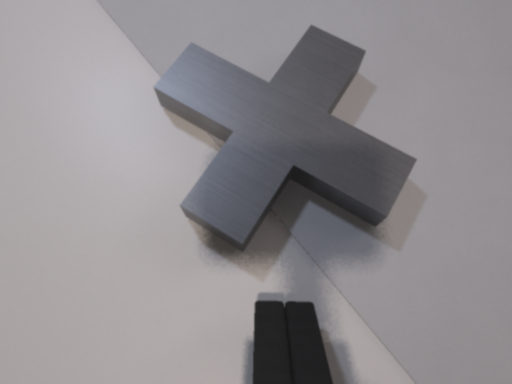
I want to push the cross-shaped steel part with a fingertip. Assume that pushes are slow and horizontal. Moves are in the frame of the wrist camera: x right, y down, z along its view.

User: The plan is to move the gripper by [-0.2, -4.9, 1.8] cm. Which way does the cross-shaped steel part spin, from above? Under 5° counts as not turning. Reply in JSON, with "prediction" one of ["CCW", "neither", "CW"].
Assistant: {"prediction": "CW"}

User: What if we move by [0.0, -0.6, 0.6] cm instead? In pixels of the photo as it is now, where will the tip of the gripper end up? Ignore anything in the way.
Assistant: [282, 295]
